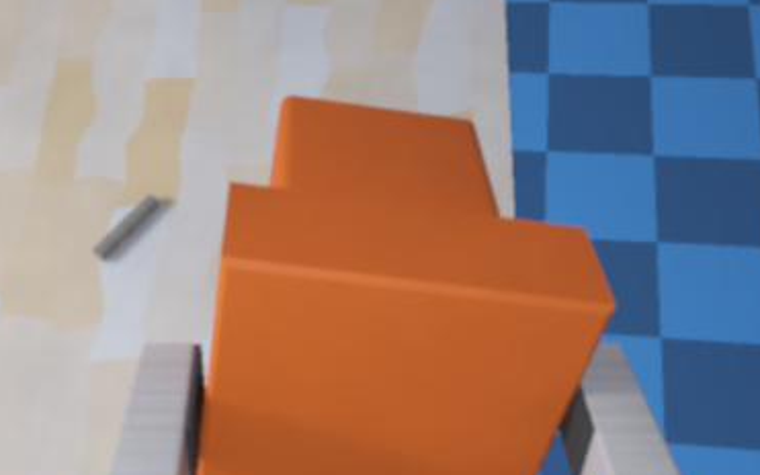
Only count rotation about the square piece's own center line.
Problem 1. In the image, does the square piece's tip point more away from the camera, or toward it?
away
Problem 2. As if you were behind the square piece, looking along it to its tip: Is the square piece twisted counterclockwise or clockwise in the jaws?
clockwise
